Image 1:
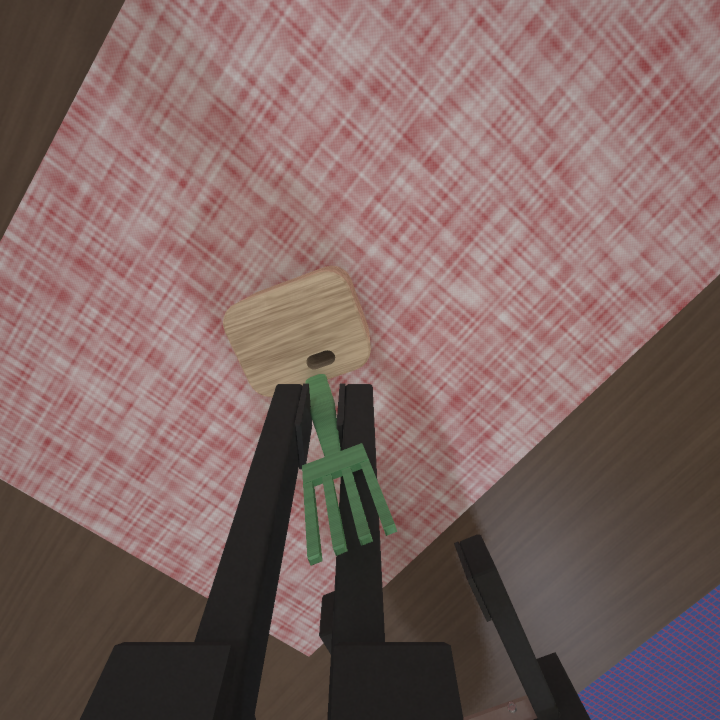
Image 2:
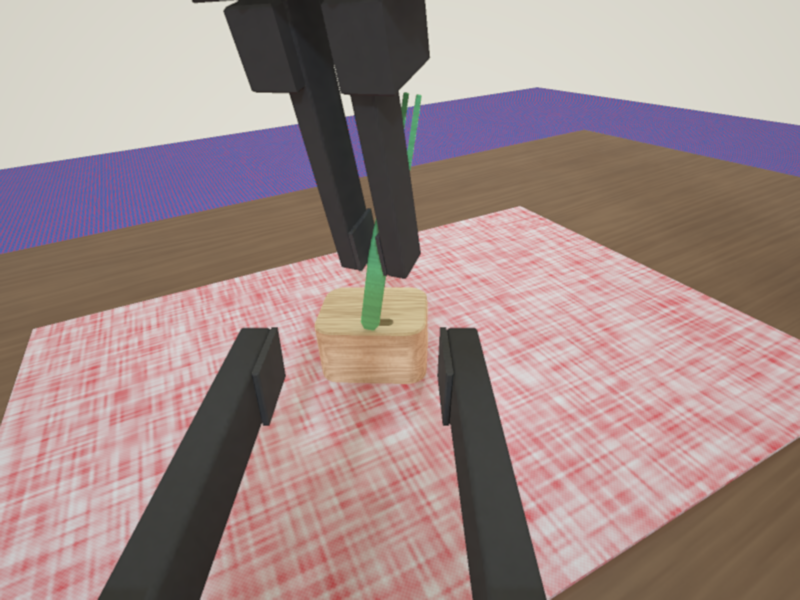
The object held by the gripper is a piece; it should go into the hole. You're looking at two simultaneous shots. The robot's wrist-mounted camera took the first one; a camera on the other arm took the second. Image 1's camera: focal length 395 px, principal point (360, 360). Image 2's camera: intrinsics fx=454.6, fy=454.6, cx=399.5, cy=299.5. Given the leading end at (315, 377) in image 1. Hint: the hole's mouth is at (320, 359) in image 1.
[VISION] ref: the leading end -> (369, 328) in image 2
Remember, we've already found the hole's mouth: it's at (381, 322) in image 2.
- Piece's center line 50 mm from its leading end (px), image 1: (323, 413)
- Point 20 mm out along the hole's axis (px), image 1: (316, 373)
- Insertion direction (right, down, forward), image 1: [0.00, -0.30, 0.95]
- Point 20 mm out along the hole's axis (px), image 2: (378, 292)
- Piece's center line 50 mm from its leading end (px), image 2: (379, 249)
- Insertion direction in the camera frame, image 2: [0.05, 0.84, 0.54]
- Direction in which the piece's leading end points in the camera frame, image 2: [-0.14, 0.83, 0.54]
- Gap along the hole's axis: 0.7 mm
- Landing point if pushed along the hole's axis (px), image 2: (369, 329)
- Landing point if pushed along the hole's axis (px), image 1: (315, 376)
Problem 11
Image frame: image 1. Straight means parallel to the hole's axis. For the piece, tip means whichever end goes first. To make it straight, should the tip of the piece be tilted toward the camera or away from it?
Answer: The tip should be tilted 7° toward the camera.
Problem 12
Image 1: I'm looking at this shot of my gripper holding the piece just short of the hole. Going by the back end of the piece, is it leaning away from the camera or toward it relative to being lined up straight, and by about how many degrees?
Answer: Toward the camera, 7°
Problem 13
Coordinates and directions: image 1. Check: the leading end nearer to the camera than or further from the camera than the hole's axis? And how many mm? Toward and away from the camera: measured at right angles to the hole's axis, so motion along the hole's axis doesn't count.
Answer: Further, 9.4 mm
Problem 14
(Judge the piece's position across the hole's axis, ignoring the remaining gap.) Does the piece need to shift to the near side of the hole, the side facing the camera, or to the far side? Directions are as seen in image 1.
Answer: near
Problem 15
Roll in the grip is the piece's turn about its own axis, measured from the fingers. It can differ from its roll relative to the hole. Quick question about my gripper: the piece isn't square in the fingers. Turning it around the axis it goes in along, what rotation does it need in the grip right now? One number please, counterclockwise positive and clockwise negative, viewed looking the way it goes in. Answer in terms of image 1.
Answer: -18°
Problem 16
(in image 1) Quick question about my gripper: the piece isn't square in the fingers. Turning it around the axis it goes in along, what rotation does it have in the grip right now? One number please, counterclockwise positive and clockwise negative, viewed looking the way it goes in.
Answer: 18°
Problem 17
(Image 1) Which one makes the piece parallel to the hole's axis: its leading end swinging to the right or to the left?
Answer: Right
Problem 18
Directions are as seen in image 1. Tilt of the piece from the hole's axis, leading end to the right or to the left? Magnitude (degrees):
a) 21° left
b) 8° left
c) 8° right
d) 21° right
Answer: b
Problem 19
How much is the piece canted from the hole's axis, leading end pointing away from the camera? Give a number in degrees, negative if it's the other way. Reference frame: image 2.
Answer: 1
